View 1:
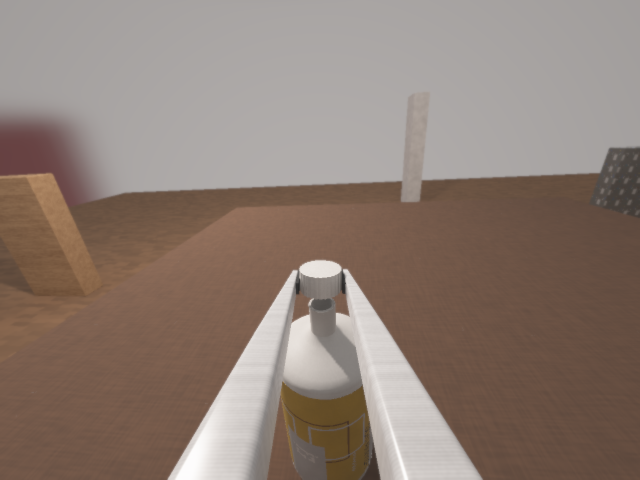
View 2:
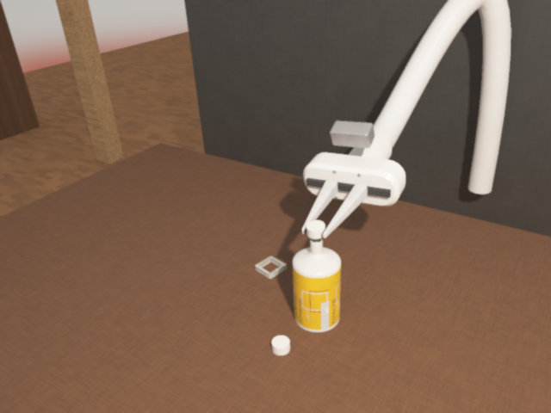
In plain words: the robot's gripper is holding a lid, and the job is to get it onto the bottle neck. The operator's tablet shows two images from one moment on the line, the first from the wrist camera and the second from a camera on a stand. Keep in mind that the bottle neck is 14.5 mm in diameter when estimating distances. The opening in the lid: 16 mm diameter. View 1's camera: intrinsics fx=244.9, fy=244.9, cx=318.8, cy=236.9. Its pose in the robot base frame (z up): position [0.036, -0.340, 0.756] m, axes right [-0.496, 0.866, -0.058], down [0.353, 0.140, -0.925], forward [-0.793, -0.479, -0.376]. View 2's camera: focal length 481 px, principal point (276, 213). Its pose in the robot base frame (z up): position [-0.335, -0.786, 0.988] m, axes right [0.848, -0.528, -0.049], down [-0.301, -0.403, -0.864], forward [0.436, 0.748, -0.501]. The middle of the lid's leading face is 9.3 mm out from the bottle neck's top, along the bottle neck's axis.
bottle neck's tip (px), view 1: (321, 303)
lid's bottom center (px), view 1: (320, 288)
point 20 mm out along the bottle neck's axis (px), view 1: (319, 270)
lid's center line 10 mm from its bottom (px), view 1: (320, 271)
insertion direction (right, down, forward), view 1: [0.06, 0.92, 0.38]
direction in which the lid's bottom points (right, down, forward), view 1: [0.02, 0.96, 0.29]
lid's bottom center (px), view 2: (316, 233)
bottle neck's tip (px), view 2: (316, 240)
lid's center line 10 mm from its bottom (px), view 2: (315, 226)
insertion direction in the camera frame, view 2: [0.05, 0.86, 0.50]
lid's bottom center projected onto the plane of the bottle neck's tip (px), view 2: (316, 240)
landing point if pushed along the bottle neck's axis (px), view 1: (321, 303)
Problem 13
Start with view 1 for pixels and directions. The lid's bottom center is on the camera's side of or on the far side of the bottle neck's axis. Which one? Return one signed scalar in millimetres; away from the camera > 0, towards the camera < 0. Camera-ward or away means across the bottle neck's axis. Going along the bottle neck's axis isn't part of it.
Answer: +0.2
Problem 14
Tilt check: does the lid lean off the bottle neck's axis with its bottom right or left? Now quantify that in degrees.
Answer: 3° left
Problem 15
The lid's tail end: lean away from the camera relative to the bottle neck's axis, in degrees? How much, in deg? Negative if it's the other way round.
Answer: +5
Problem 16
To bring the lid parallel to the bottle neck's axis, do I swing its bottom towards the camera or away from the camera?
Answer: away
